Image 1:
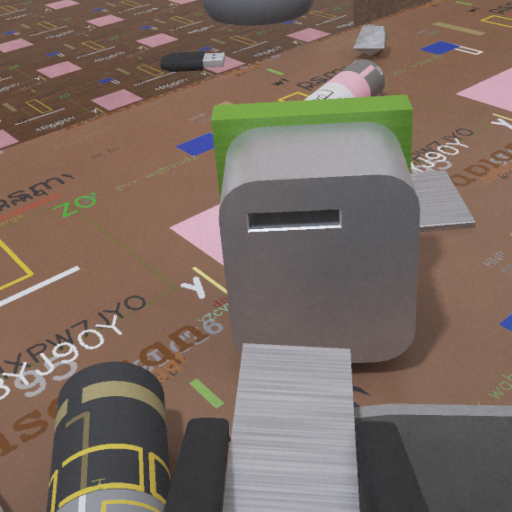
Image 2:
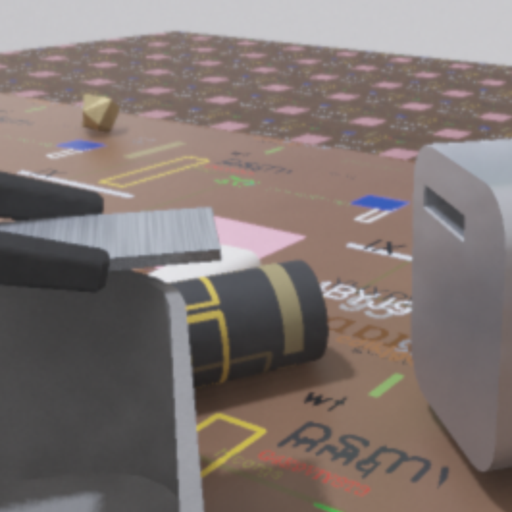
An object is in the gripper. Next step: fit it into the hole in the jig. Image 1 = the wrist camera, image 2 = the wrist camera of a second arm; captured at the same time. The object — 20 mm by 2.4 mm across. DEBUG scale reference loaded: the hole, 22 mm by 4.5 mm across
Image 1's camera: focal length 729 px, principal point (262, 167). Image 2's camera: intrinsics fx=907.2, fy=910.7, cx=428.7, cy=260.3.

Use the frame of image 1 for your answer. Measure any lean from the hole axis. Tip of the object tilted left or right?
Right

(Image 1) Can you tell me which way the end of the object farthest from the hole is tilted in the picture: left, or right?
Left

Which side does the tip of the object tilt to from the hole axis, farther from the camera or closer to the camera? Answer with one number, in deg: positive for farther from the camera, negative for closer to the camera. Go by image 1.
0

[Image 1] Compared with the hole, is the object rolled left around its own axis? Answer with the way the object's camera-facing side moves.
no

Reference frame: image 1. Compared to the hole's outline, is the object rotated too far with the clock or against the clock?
with

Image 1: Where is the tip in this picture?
(296, 350)

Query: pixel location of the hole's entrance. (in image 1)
(294, 220)

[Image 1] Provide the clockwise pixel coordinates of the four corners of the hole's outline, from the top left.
(247, 214), (339, 210), (339, 226), (249, 230)

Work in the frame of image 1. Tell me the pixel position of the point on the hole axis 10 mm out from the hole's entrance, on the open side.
(295, 243)

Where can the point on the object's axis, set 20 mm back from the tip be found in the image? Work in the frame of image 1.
(293, 435)

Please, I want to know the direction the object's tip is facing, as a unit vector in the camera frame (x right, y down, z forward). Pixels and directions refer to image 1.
[0.07, -0.48, 0.88]

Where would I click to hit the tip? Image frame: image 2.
(216, 232)

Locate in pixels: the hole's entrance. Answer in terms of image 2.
(442, 211)

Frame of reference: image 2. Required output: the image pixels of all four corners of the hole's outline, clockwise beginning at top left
(424, 186), (463, 217), (463, 239), (424, 206)

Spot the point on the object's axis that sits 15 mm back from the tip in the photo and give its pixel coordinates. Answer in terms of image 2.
(132, 239)

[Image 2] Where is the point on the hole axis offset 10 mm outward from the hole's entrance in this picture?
(395, 215)

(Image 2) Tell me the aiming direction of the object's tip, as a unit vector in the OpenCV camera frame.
[0.96, -0.09, 0.28]

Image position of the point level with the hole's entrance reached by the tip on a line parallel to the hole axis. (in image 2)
(441, 213)

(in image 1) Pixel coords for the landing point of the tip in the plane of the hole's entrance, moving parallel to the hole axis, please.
(291, 222)
